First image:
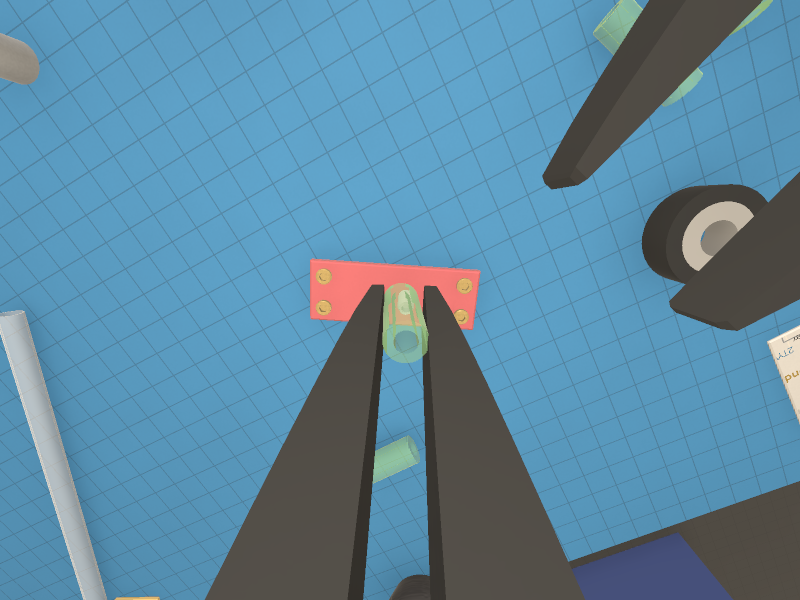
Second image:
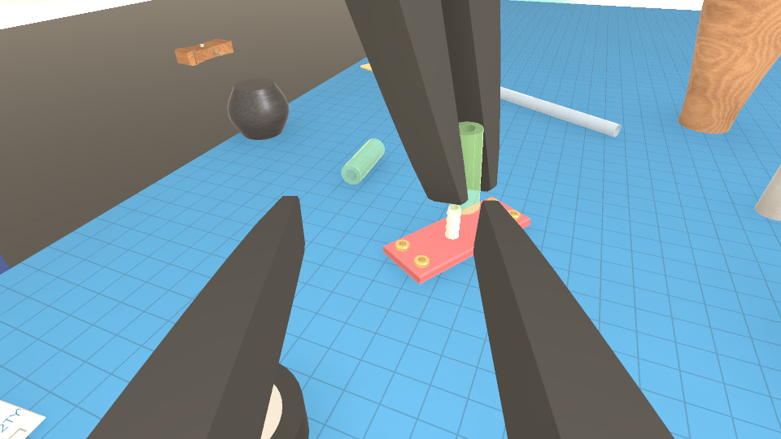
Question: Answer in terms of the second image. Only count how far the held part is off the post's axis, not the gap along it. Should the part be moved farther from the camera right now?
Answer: Yes
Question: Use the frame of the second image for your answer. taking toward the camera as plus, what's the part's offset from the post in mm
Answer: +1 mm
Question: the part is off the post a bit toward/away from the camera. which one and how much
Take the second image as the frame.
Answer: toward, 1 mm
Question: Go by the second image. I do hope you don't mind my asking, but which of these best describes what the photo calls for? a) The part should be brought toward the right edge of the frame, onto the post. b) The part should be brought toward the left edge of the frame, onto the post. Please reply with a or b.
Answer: b
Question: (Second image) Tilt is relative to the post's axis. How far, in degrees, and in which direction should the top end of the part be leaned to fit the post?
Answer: 4° to the right
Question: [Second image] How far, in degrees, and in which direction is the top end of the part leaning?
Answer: 4° to the left
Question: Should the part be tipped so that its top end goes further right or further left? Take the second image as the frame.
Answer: right
